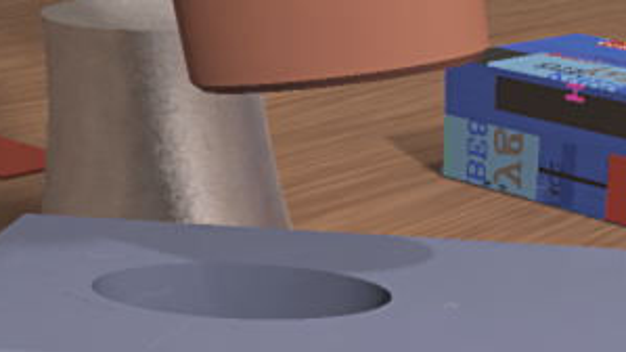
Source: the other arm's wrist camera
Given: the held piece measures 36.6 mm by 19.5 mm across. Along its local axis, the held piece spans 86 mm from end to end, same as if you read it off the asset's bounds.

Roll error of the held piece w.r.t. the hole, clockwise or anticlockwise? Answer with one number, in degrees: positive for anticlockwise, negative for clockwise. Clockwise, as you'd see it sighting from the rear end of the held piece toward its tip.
1
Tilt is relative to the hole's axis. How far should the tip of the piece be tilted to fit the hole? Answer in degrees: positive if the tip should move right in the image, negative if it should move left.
-9°
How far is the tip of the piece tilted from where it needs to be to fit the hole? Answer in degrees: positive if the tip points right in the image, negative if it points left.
+9°
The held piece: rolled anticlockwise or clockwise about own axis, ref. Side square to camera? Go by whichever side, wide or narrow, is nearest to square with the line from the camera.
Clockwise
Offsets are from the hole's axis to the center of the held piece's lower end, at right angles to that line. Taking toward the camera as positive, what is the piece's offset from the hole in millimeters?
-9 mm
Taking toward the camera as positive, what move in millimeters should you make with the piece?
9 mm
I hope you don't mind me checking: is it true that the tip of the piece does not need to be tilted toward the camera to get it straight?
Yes
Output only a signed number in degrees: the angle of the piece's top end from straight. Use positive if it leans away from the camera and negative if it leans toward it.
2
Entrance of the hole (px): [242, 289]
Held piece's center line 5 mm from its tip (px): [332, 30]
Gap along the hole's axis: 24 mm
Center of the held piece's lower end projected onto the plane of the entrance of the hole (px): [342, 264]
